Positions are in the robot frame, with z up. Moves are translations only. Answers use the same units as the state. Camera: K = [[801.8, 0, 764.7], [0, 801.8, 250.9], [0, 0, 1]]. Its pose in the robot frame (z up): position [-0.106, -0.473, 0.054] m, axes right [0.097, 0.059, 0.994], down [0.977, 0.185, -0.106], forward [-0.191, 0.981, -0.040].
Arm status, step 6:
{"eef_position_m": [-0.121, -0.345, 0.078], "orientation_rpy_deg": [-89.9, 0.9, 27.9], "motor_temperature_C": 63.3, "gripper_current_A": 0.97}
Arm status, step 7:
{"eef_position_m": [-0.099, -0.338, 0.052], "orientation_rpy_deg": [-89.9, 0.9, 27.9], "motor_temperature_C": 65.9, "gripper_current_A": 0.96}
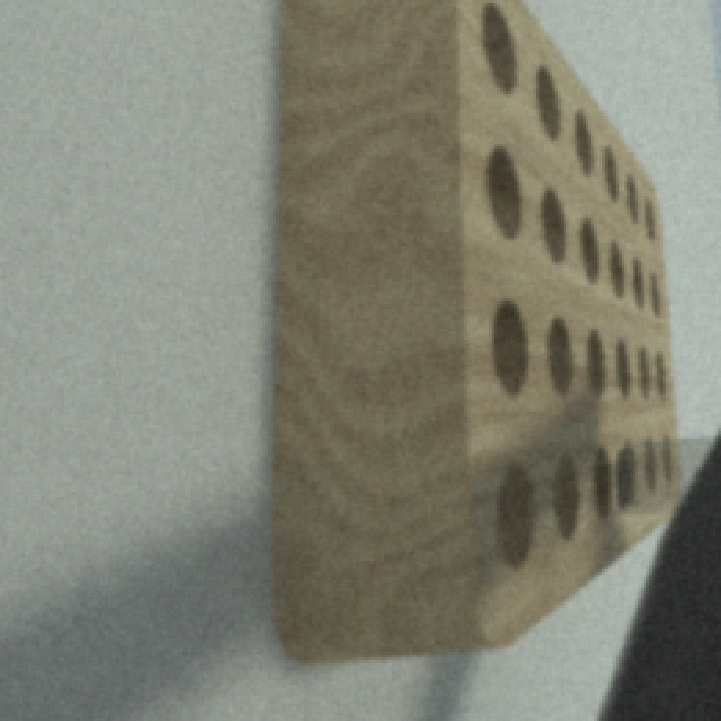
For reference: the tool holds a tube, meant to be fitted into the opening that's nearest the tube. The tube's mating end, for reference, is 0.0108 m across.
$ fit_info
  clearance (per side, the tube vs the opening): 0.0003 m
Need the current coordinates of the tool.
[-0.099, -0.338, 0.052]
